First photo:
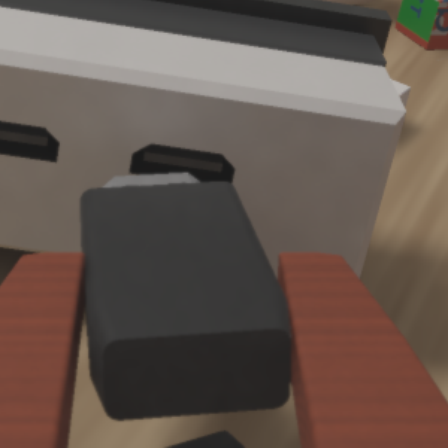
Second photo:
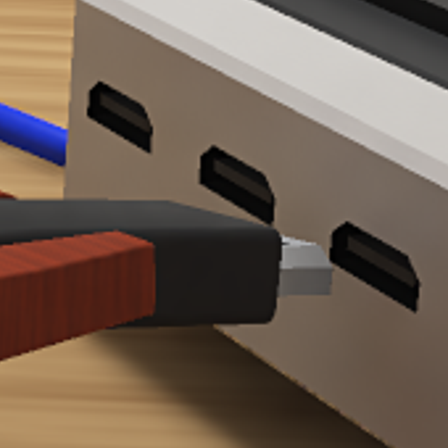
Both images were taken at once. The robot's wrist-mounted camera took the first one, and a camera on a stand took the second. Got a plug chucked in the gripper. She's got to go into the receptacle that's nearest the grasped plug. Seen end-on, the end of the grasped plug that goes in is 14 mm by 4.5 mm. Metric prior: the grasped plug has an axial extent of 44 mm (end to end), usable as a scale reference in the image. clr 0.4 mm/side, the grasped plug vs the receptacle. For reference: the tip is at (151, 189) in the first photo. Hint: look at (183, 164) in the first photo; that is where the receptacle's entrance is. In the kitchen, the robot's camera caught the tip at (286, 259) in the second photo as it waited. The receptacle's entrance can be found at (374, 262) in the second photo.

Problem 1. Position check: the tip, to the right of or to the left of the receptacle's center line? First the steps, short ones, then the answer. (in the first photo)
Tip at (151, 189), receptacle at (183, 164)
Gap along the axis ≈ 7.5 mm
Pushed straight in, it lands at (152, 161)
Its miss has a component of 31.0 px to the left
Scale that way ≈ 7.09 px/mm
Offset = 31.0 / 7.09 = 4.4 mm
Answer: Left
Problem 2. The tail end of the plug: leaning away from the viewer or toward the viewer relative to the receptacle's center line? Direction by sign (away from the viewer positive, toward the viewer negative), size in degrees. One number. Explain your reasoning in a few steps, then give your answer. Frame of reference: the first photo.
Tip at (151, 189)
30 mm back along its center line: (179, 301)
If it were straight, that would be at (147, 337)
The difference has a component of 33.7 px toward the viewer
At about 7.82 px/mm, that's 33.7 / 7.82 = 4.3 mm
Its tail end leans asin(4.3 / 30) = 8° that way, so its tip points away from the viewer
Answer: -8
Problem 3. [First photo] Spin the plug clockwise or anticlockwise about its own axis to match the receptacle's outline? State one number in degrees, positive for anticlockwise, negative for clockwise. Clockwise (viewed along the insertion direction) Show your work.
Across its tip, its midline runs from (99, 192) to (203, 186)
Matched to the receptacle, that would run from (99, 184) to (202, 195)
So it's rolled about 10° anticlockwise
Answer: -10
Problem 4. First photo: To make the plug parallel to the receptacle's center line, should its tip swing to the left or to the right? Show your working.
Tip at (151, 189)
30 mm back along its center line: (179, 301)
If it were straight, that would be at (147, 337)
The difference has a component of 32.5 px to the right
At about 9.49 px/mm, that's 32.5 / 9.49 = 3.4 mm
Its tail end leans asin(3.4 / 30) = 7° that way, so its tip points to the left
Answer: Right
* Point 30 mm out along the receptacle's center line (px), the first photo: (187, 297)
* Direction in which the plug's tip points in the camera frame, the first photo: [-0.12, -0.21, 0.97]
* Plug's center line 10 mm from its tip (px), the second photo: (210, 260)
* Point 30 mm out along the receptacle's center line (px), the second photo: (116, 304)
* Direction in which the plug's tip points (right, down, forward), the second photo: [0.82, 0.04, 0.58]
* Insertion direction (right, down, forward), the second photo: [0.88, -0.09, 0.46]
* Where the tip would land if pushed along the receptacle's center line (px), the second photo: (348, 249)
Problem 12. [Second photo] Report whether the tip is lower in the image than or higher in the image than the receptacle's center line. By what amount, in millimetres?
Higher, 1.7 mm
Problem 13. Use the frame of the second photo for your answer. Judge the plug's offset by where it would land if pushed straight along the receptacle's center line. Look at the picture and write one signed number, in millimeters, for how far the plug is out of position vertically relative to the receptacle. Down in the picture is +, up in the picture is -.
-1.7 mm
